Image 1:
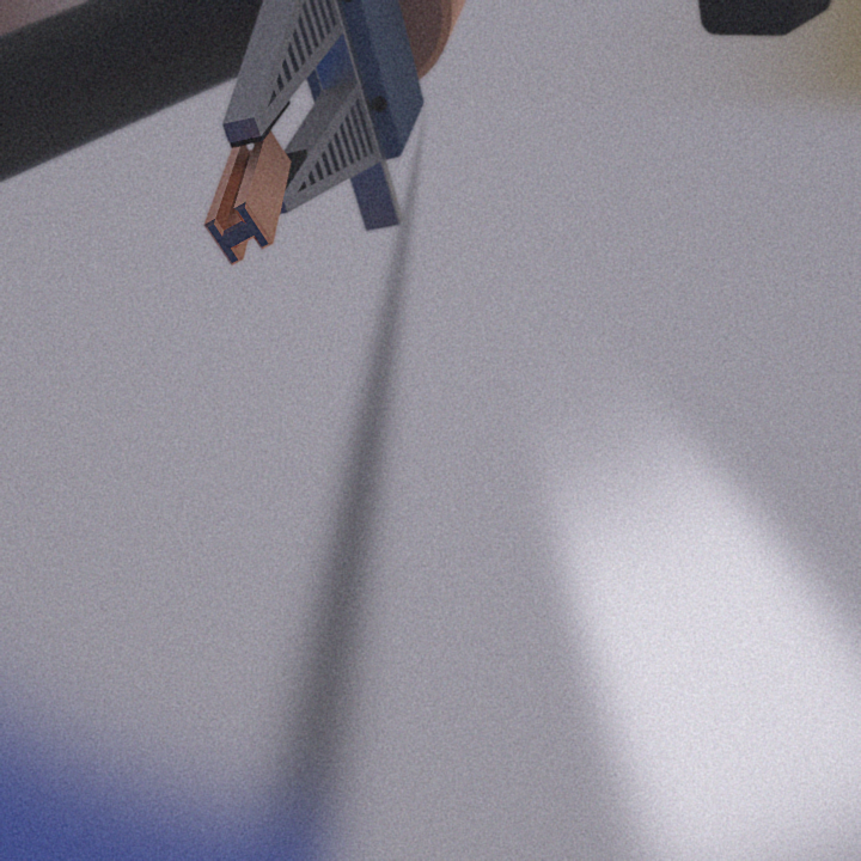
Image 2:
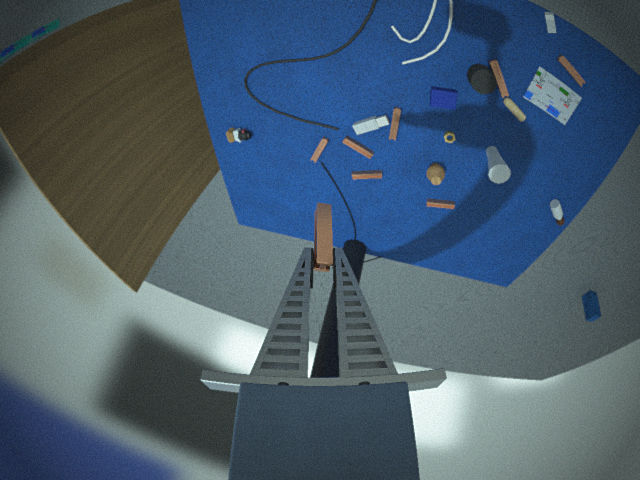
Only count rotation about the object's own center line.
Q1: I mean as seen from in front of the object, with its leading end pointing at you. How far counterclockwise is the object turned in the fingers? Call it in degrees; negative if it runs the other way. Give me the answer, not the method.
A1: 13

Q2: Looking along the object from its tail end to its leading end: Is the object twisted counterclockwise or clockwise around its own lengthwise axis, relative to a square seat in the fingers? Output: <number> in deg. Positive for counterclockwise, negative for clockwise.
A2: -13

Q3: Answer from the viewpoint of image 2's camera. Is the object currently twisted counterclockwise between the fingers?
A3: No

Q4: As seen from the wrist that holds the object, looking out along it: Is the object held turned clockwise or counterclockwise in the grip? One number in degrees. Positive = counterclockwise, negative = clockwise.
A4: -13

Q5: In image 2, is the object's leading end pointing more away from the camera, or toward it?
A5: Away
